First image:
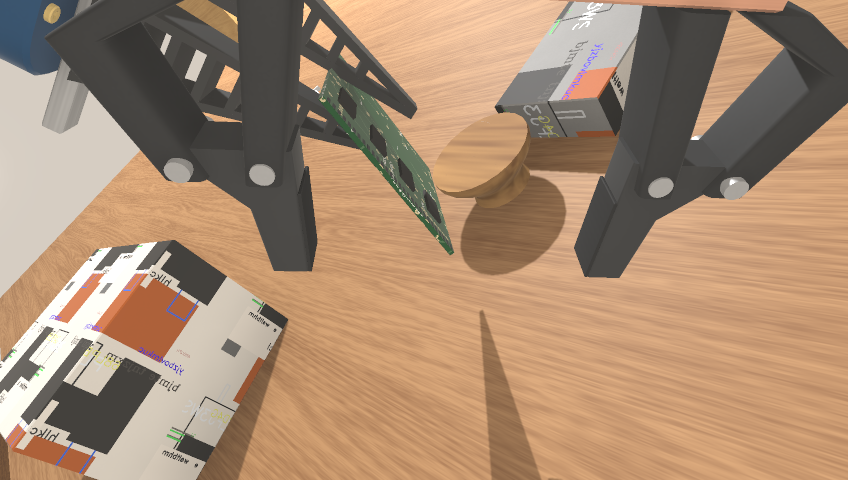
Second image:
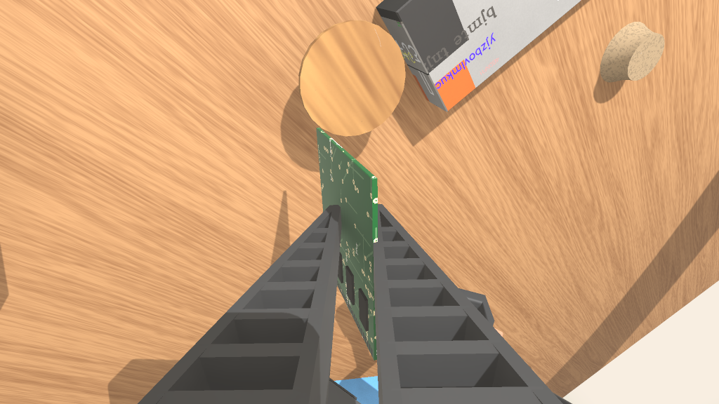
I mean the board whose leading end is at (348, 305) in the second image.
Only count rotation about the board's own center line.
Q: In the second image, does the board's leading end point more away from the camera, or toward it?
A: Away

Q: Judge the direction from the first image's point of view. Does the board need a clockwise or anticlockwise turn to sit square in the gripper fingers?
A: Anticlockwise

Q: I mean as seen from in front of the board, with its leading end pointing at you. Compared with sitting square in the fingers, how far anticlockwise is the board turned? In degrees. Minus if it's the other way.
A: -21

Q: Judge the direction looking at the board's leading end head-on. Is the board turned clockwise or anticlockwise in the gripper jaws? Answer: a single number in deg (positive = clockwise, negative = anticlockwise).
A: 21

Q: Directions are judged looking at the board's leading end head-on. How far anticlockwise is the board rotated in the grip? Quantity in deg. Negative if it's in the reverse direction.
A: -21
